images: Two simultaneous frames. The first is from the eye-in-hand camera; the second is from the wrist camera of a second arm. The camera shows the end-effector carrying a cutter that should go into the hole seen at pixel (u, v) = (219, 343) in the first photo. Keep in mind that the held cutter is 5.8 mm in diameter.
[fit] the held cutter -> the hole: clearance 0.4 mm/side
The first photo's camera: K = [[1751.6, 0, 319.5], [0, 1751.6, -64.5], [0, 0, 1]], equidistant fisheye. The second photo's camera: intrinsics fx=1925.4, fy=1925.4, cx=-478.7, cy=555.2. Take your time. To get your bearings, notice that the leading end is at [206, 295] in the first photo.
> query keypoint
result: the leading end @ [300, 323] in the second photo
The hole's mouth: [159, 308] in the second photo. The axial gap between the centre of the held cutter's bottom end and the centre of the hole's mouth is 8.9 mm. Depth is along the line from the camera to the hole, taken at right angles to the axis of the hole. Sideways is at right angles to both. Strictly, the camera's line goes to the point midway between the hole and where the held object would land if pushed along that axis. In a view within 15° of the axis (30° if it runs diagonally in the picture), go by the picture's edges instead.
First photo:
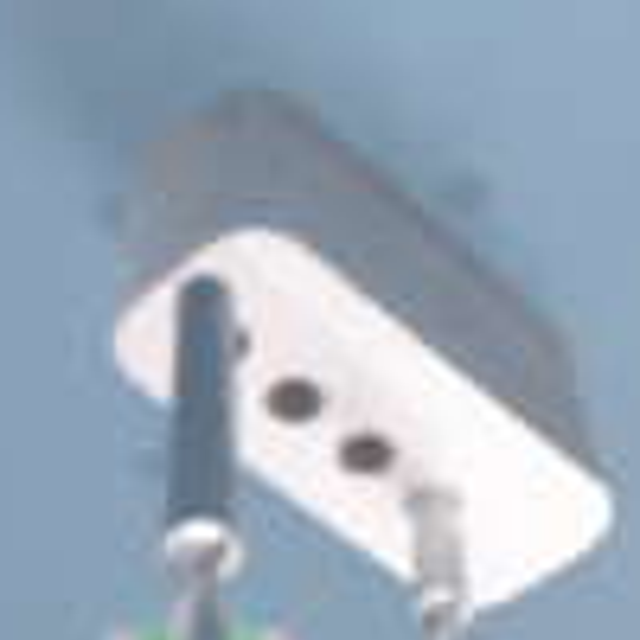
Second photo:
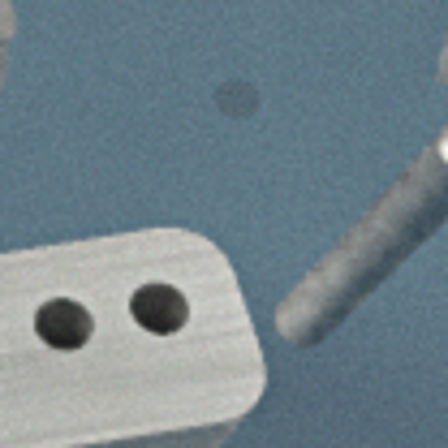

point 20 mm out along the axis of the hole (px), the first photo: [215, 479]
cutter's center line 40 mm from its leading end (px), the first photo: [201, 596]
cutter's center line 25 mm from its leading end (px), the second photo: [417, 204]
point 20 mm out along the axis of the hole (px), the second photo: [221, 211]
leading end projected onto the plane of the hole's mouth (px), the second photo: [269, 362]
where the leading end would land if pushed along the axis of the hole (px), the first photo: [208, 239]
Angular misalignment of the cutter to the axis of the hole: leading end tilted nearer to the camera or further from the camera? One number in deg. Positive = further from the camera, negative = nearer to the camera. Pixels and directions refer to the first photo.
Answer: 3
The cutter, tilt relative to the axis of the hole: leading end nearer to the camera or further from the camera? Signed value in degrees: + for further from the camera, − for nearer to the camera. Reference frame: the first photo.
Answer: 3
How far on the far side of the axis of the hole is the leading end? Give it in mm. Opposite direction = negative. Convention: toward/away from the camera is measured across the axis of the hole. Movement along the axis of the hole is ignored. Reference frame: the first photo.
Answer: -12.6
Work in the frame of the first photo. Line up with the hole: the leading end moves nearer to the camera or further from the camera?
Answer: further
